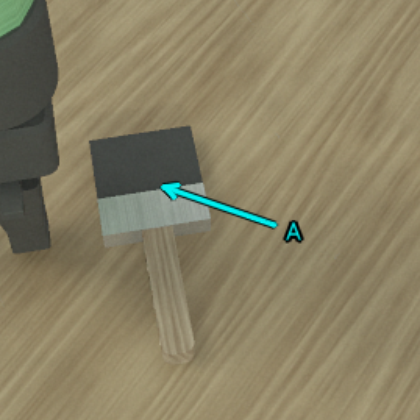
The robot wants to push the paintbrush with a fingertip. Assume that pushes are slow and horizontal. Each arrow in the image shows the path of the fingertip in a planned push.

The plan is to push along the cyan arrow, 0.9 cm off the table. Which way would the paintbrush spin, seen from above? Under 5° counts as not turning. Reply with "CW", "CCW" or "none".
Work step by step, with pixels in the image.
The push goes from [274, 224] to [164, 187].
In the image, it goes mostly left.
The center of mass is at [154, 217].
The push's line passes above the center of mass.
Pushing left, above the center of mass, turns it counterclockwise.
Answer: CCW
